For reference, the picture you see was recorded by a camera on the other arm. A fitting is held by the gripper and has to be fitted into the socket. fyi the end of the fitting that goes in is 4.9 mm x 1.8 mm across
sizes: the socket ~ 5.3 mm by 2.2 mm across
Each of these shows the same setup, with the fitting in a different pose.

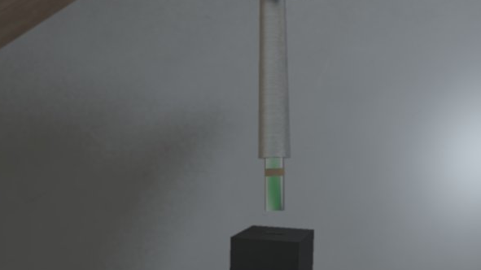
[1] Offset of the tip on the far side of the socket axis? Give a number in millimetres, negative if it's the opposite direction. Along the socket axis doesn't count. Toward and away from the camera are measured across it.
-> -1.9

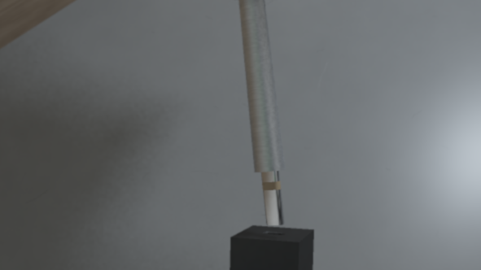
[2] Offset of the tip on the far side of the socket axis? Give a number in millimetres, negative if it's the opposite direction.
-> -5.0
